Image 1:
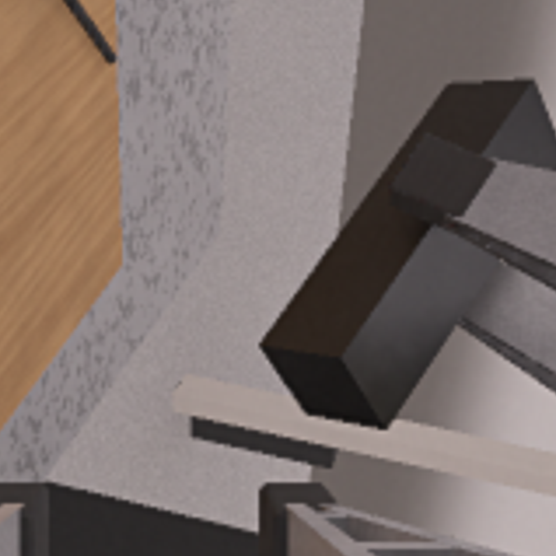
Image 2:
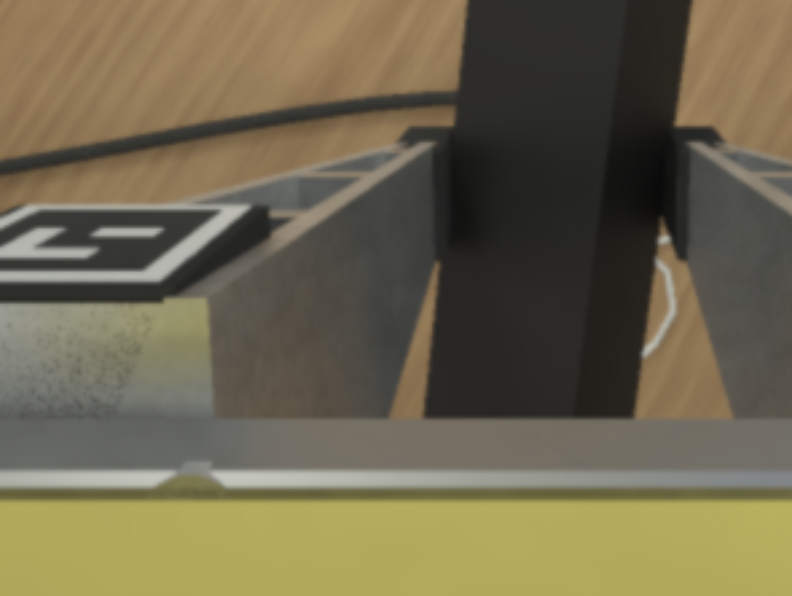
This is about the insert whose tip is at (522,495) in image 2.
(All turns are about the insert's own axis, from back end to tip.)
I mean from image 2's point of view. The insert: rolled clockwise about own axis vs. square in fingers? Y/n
yes
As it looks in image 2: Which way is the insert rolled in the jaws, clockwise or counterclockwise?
clockwise
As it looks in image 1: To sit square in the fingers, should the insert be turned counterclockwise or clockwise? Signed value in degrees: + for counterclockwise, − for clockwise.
-28
